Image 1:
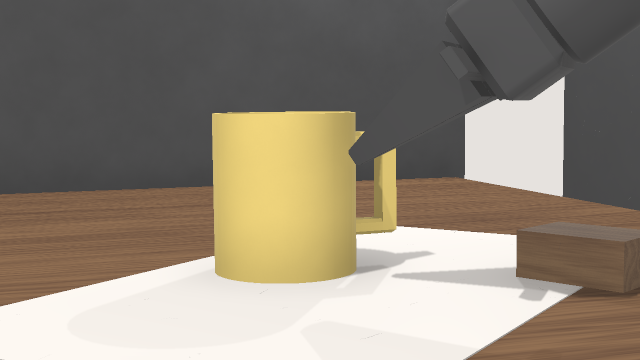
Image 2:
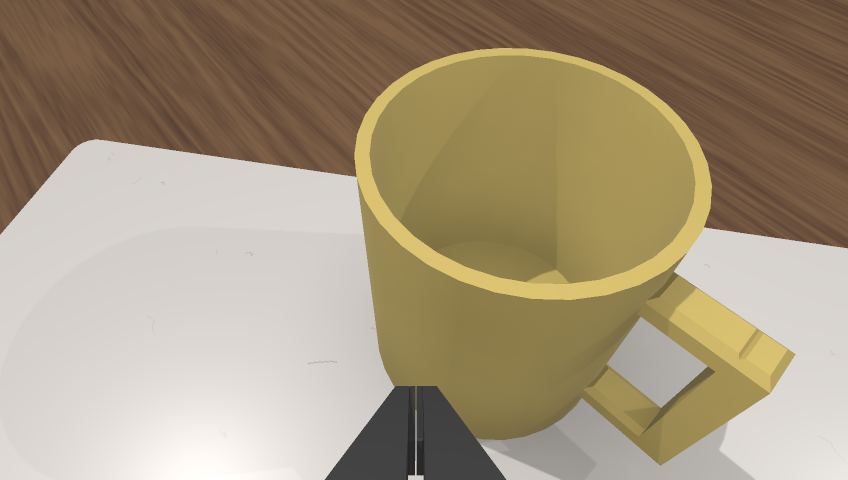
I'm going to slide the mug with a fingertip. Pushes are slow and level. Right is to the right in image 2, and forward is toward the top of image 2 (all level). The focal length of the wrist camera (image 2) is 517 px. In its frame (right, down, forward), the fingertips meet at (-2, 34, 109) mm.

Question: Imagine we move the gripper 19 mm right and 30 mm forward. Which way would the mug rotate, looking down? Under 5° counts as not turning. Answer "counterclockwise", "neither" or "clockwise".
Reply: neither

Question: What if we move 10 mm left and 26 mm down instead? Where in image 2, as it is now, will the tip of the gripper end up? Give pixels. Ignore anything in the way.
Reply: (375, 435)

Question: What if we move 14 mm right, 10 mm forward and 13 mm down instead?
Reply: (474, 380)

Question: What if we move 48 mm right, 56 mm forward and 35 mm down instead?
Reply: (562, 273)

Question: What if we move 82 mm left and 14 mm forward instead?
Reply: (52, 337)

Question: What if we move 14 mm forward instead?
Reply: (416, 341)

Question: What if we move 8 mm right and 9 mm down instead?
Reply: (451, 416)

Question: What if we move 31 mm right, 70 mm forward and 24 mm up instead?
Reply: (538, 98)
